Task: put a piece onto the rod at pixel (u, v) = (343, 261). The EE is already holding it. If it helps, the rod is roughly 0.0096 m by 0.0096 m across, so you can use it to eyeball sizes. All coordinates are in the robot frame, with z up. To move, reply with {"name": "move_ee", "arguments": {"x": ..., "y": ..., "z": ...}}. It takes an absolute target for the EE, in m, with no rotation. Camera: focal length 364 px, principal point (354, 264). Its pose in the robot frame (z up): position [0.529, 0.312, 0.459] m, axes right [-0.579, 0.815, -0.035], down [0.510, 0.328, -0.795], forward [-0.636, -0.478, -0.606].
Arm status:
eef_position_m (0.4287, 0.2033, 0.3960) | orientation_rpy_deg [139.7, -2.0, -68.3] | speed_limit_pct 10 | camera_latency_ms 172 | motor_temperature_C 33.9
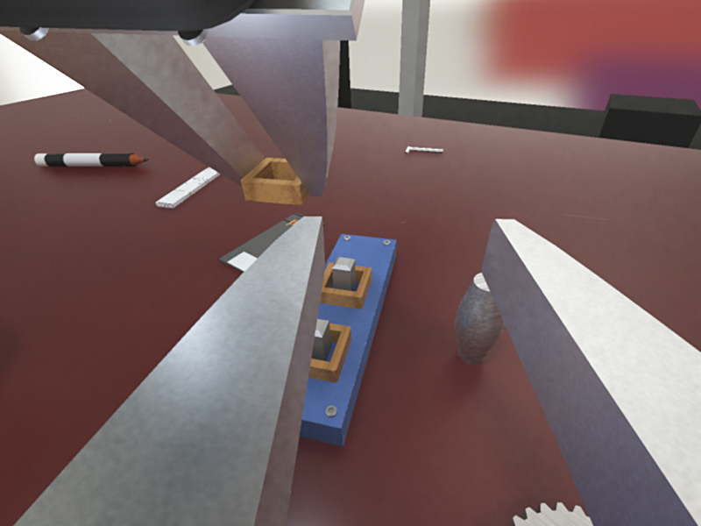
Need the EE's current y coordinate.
0.2033
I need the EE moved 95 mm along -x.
{"name": "move_ee", "arguments": {"x": 0.3337, "y": 0.2033, "z": 0.3960}}
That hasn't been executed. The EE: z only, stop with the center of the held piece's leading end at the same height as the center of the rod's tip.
{"name": "move_ee", "arguments": {"x": 0.4287, "y": 0.2033, "z": 0.3517}}
